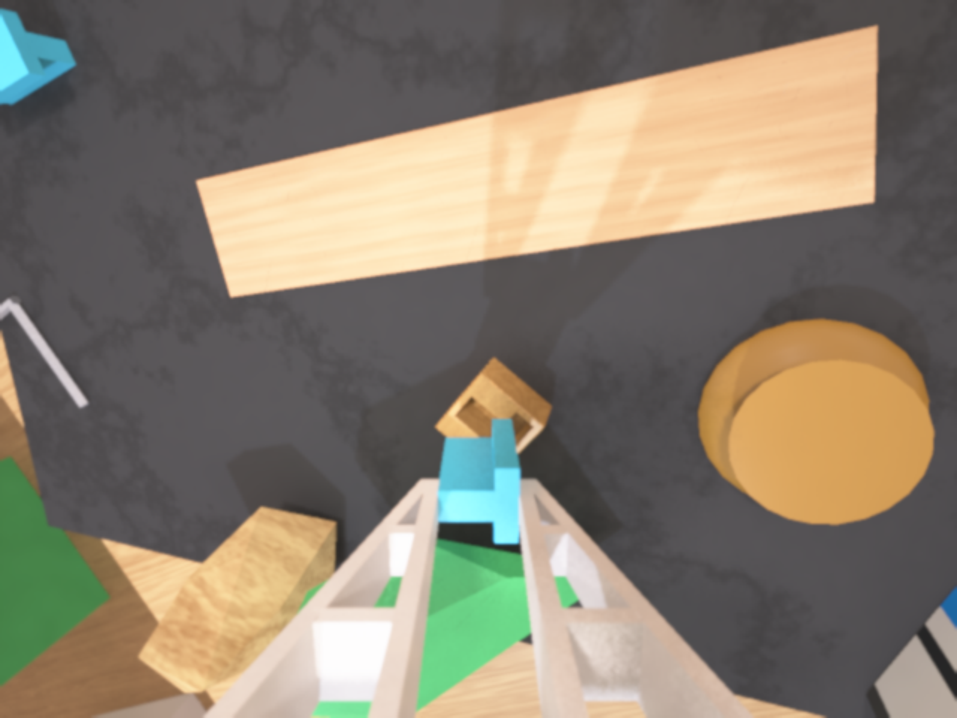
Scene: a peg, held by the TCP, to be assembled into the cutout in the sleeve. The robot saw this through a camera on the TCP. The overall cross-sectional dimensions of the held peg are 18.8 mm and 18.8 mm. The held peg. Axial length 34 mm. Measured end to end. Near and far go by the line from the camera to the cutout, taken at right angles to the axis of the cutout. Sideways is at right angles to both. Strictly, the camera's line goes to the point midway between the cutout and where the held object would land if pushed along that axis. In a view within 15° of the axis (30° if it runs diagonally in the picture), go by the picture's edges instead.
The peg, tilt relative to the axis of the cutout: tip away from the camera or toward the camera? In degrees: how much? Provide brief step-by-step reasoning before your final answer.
Tip at [478, 449]
30 mm back along its center line: [478, 498]
If it were straight, that would be at [446, 506]
The difference has a component of 19.8 px toward the camera
At about 3.45 px/mm, that's 19.8 / 3.45 = 5.7 mm
Its tail end leans asin(5.7 / 30) = 11° that way, so its tip points away from the camera
=> 11 deg away
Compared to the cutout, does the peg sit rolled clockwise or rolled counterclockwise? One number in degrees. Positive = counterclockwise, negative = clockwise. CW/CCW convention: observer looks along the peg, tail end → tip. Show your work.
Across its tip, its midline runs from [446, 449] to [510, 449]
Matched to the cutout, that would run from [452, 430] to [503, 468]
So it's rolled about 38° counterclockwise
=> 38
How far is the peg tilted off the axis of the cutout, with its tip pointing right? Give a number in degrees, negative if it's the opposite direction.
-11
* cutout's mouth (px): [488, 427]
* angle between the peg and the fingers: 0 deg
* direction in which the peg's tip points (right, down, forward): [0.00, -0.23, 0.97]
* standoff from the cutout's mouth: 10.5 mm
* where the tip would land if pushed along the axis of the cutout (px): [487, 433]
